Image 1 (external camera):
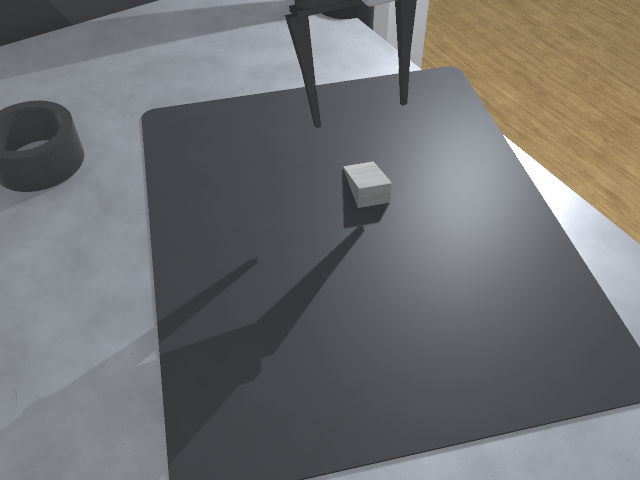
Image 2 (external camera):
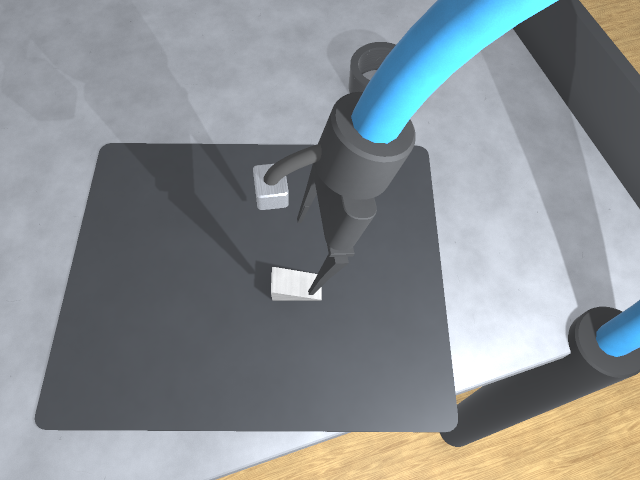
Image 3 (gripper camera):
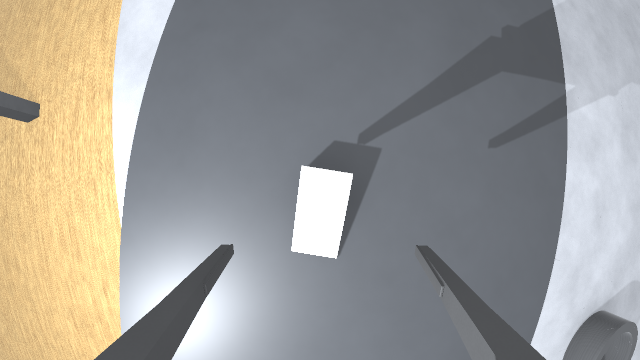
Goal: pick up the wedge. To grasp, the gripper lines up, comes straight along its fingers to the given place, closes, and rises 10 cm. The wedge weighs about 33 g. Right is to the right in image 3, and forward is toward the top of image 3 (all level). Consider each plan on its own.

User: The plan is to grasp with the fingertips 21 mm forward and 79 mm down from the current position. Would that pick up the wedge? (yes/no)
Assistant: yes

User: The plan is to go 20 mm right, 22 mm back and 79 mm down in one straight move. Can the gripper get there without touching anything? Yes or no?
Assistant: Yes
